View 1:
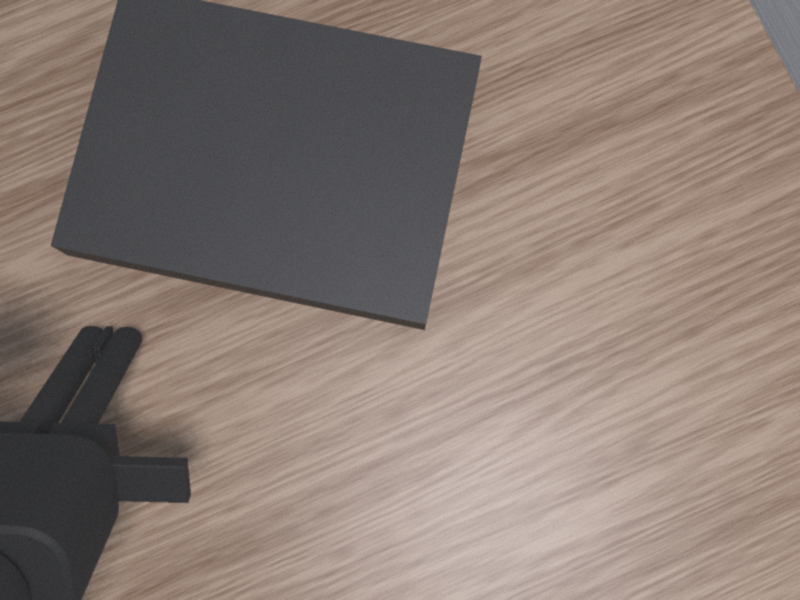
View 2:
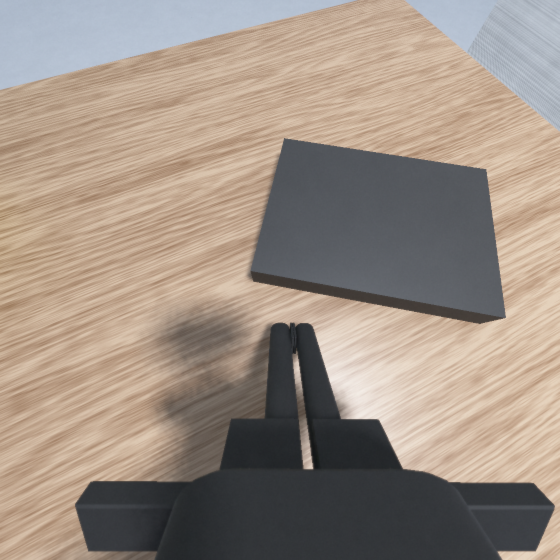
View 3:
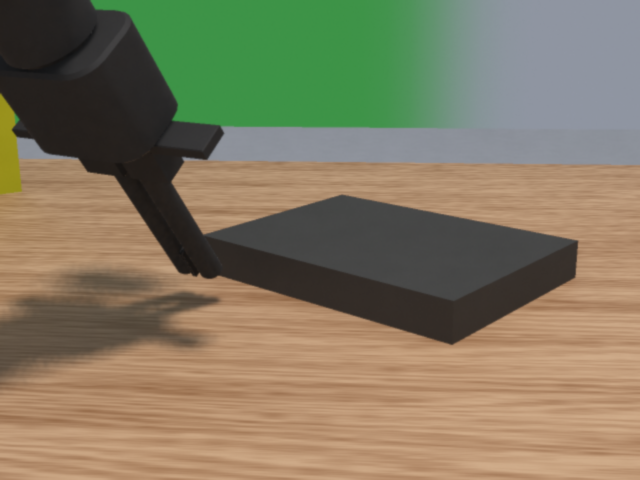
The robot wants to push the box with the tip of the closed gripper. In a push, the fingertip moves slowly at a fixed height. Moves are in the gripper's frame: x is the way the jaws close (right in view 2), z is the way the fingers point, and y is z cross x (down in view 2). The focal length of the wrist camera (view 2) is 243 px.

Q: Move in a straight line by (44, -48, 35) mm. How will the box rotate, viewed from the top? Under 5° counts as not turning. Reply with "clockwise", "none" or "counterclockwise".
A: none
